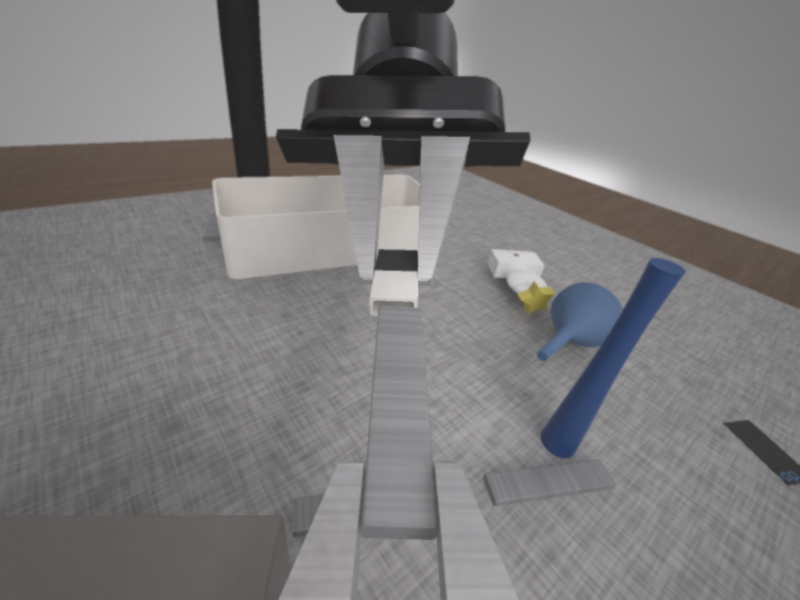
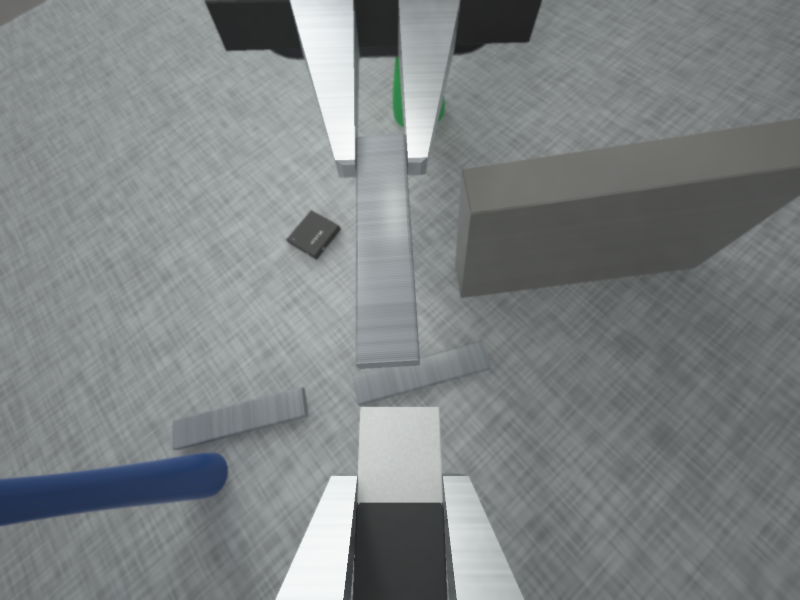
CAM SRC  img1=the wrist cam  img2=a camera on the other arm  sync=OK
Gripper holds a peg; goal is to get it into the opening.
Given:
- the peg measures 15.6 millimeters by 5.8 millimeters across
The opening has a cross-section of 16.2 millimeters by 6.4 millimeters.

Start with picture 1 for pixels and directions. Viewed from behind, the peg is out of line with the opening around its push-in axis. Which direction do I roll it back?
Counterclockwise

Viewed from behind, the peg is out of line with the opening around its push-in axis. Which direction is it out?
Clockwise

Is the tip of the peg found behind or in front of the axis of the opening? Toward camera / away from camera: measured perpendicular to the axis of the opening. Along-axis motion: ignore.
in front

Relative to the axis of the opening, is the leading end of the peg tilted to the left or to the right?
left

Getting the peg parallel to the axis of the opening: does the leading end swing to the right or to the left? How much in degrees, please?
2° right

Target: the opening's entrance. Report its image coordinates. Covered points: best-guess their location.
(393, 307)

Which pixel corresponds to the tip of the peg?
(399, 313)

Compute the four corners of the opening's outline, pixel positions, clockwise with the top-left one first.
(372, 300), (414, 301), (413, 314), (373, 313)

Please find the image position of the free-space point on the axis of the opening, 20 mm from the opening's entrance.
(390, 342)

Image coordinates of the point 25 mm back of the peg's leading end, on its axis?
(399, 363)

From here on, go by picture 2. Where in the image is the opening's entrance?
(399, 409)

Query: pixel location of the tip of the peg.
(388, 364)

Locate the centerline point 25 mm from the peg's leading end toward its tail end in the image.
(385, 273)

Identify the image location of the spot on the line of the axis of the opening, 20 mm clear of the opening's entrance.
(399, 331)

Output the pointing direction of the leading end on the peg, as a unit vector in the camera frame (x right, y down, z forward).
[0.04, 0.92, -0.39]

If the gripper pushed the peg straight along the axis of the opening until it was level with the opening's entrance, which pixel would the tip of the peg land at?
(387, 406)

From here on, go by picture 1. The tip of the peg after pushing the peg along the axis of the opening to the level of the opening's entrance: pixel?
(400, 297)
